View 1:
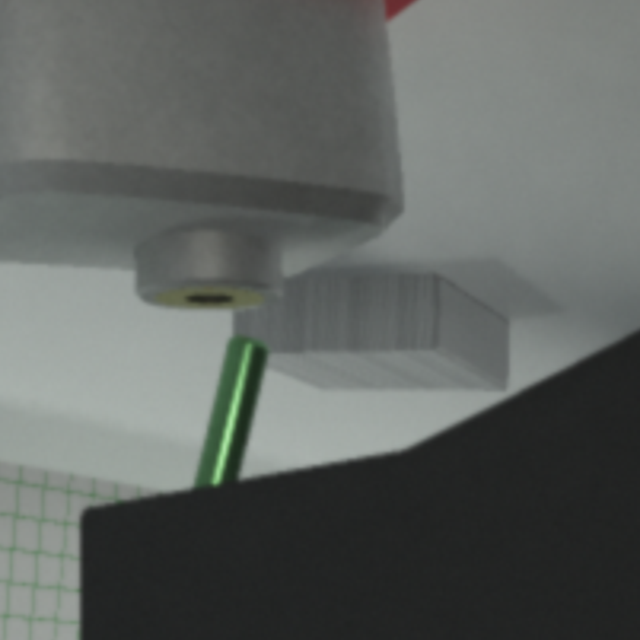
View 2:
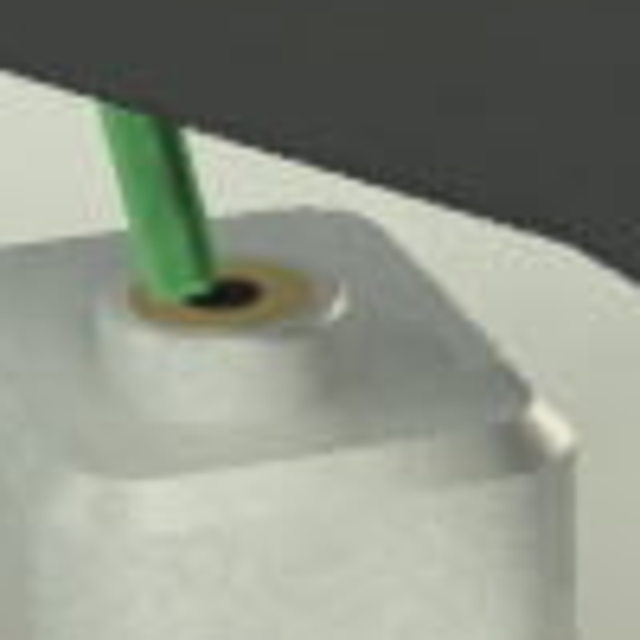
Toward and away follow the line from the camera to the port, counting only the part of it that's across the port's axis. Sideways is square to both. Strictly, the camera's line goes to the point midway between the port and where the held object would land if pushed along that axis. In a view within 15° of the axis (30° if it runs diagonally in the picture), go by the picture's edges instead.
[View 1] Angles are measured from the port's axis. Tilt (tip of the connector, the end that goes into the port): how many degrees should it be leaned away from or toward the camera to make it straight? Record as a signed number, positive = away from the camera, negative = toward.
5°

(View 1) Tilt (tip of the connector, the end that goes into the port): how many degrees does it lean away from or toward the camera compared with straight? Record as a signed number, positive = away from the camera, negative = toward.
-5°

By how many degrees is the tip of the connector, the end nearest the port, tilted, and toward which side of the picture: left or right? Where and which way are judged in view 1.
14° to the right

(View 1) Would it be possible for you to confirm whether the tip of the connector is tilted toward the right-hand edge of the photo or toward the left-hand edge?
It is tilted toward the right-hand edge.

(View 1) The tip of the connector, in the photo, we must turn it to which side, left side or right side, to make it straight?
left

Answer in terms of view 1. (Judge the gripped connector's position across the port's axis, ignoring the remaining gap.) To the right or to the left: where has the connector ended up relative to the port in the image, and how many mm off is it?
To the right, 3.6 mm

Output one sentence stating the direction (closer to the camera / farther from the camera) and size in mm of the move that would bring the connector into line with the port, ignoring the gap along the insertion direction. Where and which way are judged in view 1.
Move it 5.2 mm closer to the camera.
